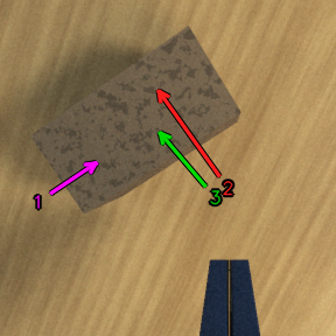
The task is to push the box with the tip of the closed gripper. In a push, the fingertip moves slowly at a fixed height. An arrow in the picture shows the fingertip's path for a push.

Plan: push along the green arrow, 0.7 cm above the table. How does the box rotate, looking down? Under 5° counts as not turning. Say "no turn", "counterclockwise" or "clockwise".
no turn
